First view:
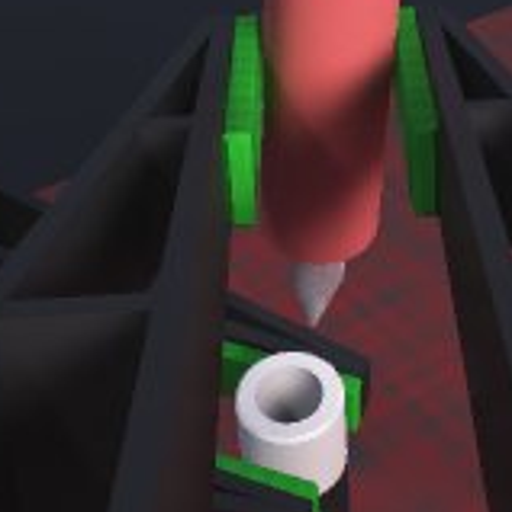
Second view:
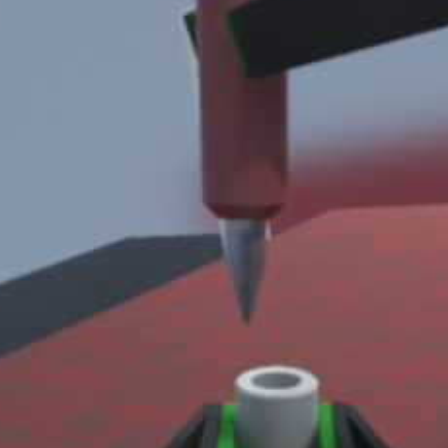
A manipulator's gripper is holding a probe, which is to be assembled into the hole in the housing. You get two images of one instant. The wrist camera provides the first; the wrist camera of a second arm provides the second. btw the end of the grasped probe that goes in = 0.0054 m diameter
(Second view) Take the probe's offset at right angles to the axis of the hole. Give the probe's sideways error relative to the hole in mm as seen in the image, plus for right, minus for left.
-3.8 mm
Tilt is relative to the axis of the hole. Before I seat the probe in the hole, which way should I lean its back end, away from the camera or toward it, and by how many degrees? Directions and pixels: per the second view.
Toward the camera, by 5 degrees.
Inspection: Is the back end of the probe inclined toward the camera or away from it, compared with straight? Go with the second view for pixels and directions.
The back end is inclined 5° away from the camera.
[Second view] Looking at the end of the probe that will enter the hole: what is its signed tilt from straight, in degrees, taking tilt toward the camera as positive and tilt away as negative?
5°
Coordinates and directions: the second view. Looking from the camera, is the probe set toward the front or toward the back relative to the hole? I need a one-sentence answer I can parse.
It is set toward the back.
